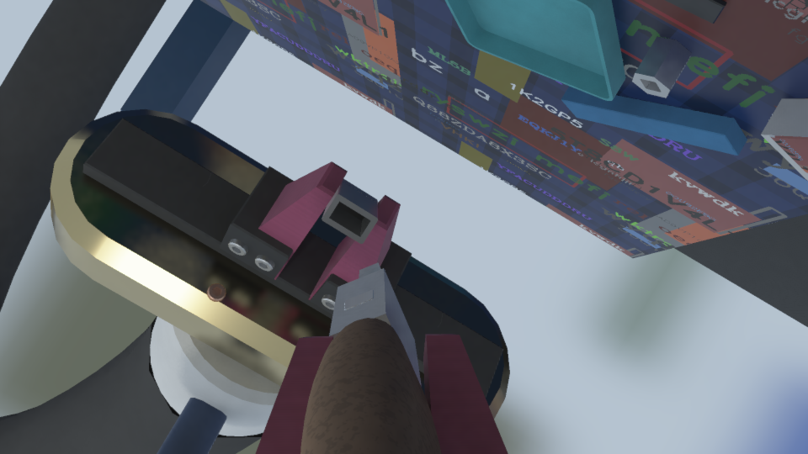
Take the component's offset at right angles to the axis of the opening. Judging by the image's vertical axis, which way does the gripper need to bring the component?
Up
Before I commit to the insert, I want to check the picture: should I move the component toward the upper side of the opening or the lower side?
Move it toward the upper side in the picture.
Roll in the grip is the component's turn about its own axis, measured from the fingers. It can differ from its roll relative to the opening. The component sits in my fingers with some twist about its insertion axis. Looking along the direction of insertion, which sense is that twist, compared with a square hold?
Counterclockwise
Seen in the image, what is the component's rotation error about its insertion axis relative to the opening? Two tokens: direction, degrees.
clockwise 35
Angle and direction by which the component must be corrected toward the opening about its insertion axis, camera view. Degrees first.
35° counterclockwise
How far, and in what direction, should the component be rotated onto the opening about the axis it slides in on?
35 degrees counterclockwise
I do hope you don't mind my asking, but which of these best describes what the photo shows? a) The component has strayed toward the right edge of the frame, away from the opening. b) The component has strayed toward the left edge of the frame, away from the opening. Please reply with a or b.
a
